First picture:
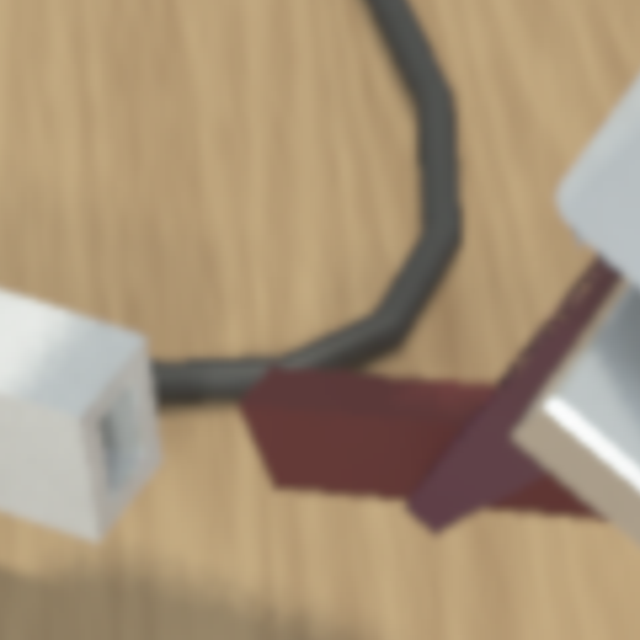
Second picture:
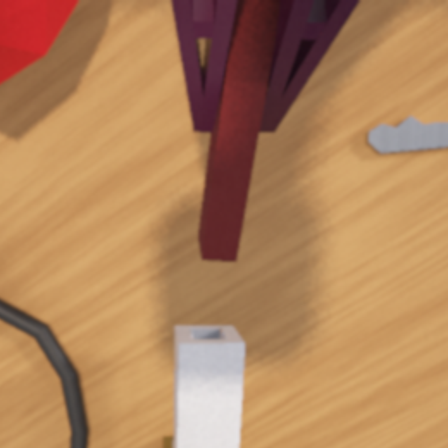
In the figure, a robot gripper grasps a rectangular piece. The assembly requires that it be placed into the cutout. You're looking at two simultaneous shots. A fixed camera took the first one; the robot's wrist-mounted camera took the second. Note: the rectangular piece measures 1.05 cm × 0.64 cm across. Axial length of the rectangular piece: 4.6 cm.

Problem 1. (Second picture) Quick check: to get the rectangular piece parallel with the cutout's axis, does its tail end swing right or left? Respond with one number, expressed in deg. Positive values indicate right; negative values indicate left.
-6

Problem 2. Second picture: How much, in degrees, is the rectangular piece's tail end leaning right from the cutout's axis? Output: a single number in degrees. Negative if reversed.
6

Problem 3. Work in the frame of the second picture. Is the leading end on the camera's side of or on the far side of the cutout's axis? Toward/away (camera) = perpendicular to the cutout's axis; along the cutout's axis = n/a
camera's side

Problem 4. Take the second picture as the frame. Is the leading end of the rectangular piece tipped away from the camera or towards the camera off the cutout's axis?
away

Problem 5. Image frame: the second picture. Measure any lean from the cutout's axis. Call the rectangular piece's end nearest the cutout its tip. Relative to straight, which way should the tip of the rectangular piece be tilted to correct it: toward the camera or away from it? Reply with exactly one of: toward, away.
toward
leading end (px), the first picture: (269, 427)
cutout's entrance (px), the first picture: (121, 440)
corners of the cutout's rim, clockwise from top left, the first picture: (132, 380), (143, 458), (111, 499), (99, 421)
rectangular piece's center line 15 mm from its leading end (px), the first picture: (389, 438)
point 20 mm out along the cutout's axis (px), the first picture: (294, 495)
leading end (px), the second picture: (216, 250)
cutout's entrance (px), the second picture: (207, 333)
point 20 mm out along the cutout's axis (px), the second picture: (210, 236)
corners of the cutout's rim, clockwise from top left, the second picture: (190, 328), (220, 328), (226, 339), (194, 339)
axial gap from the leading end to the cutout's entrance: 18.0 mm
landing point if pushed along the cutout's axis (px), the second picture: (212, 343)
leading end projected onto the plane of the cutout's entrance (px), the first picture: (112, 377)

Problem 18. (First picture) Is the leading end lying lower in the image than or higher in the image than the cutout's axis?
higher

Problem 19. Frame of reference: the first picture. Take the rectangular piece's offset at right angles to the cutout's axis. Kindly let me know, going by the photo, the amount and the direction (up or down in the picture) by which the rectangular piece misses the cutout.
Up, 5.7 mm
